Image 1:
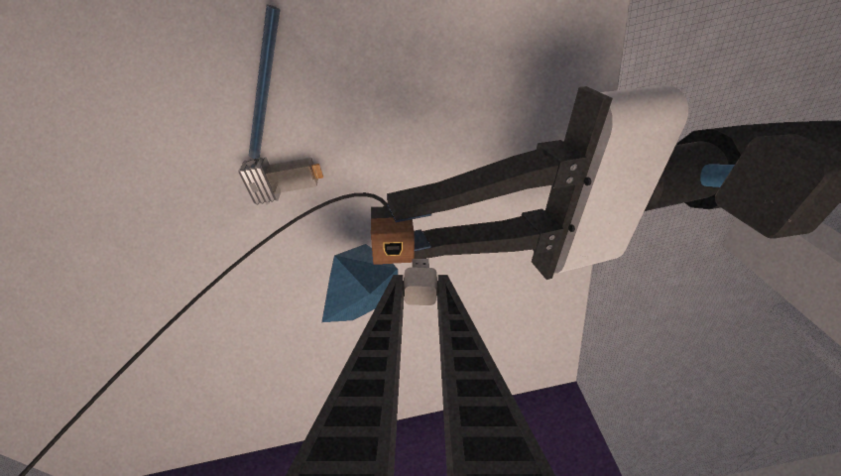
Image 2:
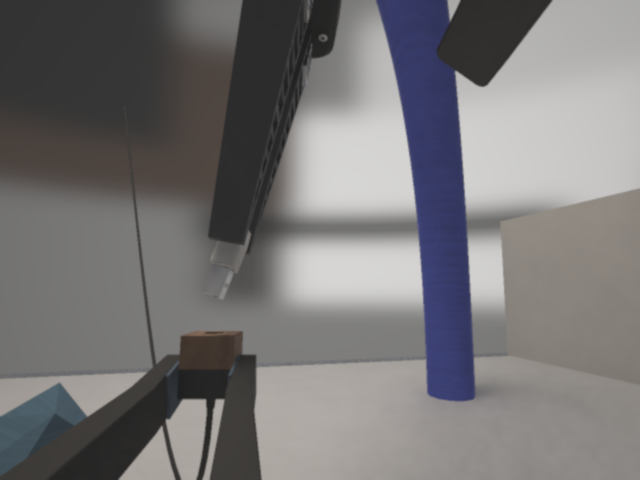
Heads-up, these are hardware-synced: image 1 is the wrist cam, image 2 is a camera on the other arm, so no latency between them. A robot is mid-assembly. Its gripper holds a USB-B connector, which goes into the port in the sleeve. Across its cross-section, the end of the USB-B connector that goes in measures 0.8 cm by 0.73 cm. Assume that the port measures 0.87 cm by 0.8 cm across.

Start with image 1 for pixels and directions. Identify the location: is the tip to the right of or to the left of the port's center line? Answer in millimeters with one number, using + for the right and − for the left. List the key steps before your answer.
Tip at (420, 265), port at (393, 249)
Gap along the axis ≈ 15.1 mm
Pushed straight in, it lands at (417, 245)
Its miss has a component of 24.8 px to the right
Scale that way ≈ 1.94 px/mm
Offset = 24.8 / 1.94 = 12.8 mm
Final answer: 12.8
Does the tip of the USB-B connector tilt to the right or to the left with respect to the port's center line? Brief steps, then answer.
Tip at (420, 265)
20 mm back along its center line: (420, 285)
If it were straight, that would be at (424, 296)
The difference has a component of 3.4 px to the left
At about 2.29 px/mm, that's 3.4 / 2.29 = 1.5 mm
Its back end leans asin(1.5 / 20) = 4° that way, so its tip points to the right
Final answer: right
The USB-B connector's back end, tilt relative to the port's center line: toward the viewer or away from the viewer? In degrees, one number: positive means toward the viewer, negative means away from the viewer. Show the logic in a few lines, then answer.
Tip at (420, 265)
20 mm back along its center line: (420, 285)
If it were straight, that would be at (424, 296)
The difference has a component of 10.0 px toward the viewer
At about 1.57 px/mm, that's 10.0 / 1.57 = 6.4 mm
Its back end leans asin(6.4 / 20) = 19° that way, so its tip points away from the viewer
Final answer: 19
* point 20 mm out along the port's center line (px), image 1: (394, 276)
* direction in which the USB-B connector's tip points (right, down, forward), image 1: [0.00, -0.35, 0.94]
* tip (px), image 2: (212, 296)
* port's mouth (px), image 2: (214, 332)
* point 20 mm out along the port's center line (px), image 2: (216, 284)
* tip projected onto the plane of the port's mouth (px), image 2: (210, 335)
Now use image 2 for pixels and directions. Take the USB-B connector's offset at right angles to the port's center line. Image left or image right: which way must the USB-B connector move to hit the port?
Image right
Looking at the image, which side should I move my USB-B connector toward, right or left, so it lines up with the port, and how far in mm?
Right, 1.4 mm
